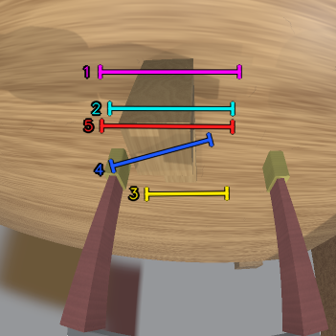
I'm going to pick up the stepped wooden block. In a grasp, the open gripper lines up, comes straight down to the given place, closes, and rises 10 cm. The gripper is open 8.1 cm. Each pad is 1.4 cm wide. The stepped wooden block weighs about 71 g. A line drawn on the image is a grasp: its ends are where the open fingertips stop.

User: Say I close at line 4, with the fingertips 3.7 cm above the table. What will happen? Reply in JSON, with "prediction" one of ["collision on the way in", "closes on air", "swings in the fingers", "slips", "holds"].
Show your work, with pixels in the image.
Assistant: Open fingertips: (112, 166) and (210, 139)
Way in: clear.
The fingers overlap it by 2.4 cm from their tips.
They meet a corner or a slope.
That's too steep for friction to hold.
Answer: {"prediction": "slips"}
